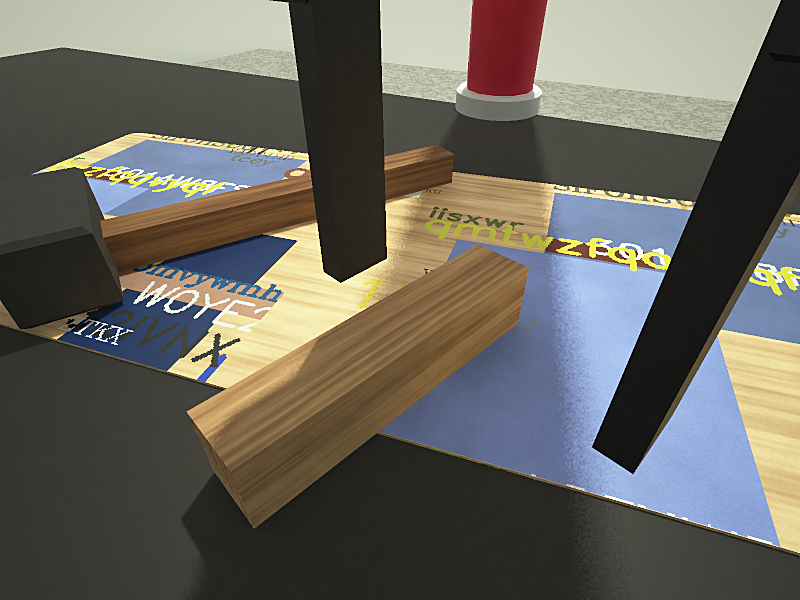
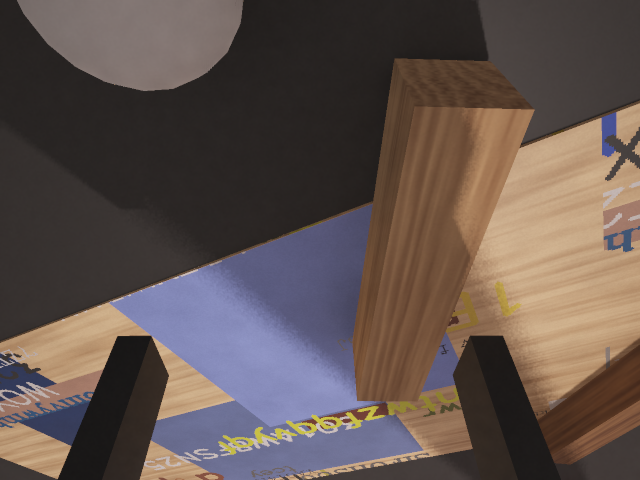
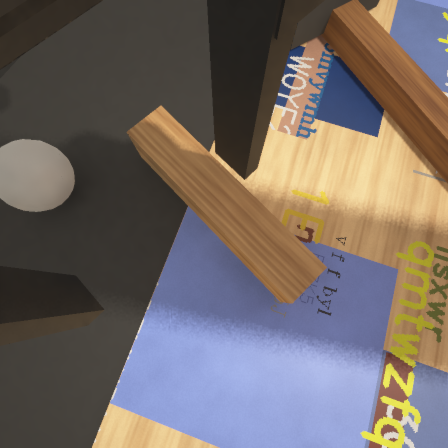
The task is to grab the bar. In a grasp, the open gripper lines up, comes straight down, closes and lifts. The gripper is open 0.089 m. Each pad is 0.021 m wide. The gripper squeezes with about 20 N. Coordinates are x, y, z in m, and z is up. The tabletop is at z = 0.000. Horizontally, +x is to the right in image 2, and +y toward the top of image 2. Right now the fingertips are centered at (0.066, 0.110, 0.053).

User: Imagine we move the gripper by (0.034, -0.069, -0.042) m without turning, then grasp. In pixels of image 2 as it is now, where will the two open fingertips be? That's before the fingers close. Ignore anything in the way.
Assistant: (291, 357) and (474, 357)

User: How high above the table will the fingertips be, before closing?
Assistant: 0.011 m

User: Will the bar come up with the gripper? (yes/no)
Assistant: yes

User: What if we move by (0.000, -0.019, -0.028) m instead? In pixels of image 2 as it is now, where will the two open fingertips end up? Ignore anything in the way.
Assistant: (194, 319) and (429, 319)

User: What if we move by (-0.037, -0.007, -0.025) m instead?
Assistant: (80, 306) and (333, 307)

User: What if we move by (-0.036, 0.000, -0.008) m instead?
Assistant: (49, 335) and (337, 335)

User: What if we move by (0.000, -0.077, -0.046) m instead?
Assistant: (225, 360) and (402, 360)

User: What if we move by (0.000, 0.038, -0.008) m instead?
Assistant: (131, 242) and (485, 243)
